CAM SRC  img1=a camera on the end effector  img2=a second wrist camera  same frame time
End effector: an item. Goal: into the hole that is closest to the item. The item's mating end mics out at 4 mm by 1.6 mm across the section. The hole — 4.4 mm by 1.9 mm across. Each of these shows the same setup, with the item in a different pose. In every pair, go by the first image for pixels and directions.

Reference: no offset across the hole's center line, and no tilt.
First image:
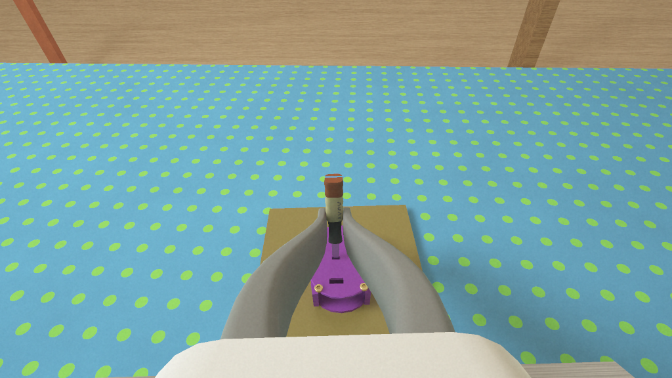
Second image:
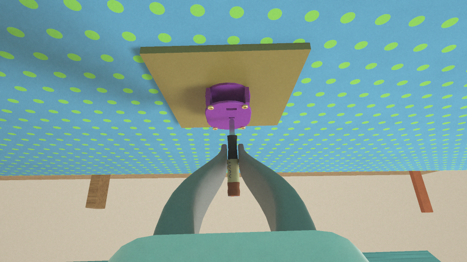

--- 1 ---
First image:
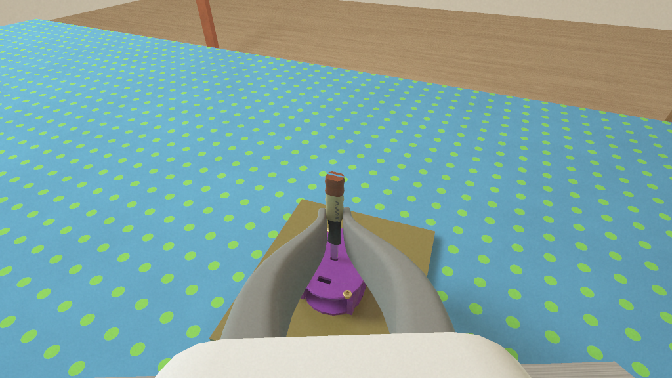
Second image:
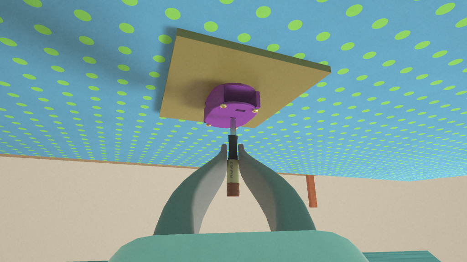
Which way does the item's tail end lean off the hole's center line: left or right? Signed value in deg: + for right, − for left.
1

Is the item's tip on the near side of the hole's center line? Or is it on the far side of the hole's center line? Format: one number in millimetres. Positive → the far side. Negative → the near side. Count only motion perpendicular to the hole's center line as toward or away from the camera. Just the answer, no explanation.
0.0

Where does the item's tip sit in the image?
[334, 258]

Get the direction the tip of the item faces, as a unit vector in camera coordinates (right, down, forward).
[-0.01, 0.77, 0.64]

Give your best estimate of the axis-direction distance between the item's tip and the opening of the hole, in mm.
0.2 mm

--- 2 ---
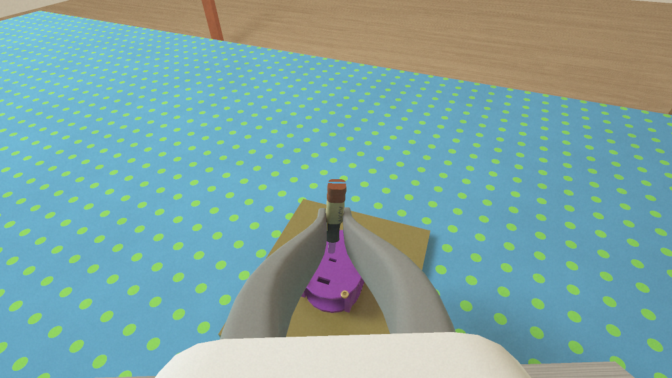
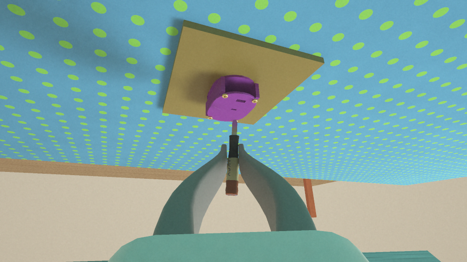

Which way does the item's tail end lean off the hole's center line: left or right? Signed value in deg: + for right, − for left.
4

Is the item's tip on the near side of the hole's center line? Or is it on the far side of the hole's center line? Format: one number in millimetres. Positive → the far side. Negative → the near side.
-3.0

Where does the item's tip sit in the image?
[331, 253]

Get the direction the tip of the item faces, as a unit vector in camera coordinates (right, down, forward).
[-0.06, 0.67, 0.74]

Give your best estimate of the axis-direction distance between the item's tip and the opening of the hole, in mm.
10.7 mm

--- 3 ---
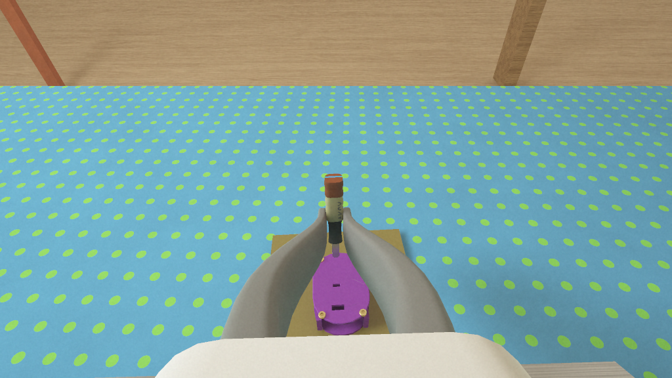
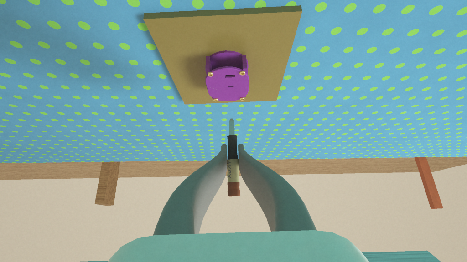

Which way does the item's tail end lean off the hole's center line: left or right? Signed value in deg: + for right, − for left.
0

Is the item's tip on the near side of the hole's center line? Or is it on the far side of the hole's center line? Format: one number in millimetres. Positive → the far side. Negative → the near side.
-0.1

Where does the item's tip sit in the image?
[335, 257]

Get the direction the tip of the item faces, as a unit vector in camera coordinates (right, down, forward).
[0.02, 0.74, 0.67]

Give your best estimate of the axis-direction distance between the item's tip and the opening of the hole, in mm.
29.0 mm
